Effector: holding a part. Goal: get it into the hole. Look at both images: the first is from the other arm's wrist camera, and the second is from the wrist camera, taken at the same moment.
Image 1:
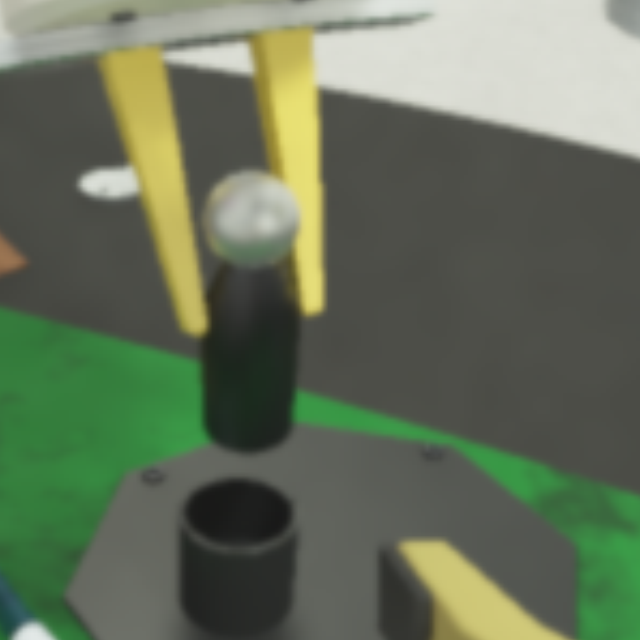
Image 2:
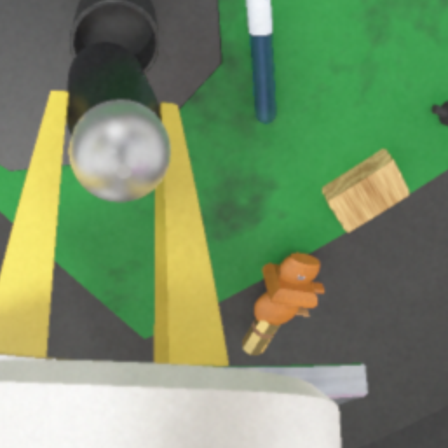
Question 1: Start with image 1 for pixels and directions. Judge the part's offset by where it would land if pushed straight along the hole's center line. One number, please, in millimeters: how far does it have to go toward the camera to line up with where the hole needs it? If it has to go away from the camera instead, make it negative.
+2 mm
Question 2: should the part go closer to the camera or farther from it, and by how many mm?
closer to the camera, 2 mm
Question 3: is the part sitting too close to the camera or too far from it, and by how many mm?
too far from the camera, 2 mm
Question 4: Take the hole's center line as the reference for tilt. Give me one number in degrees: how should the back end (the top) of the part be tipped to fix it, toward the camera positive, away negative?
-11°
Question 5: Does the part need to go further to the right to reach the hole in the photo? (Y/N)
N
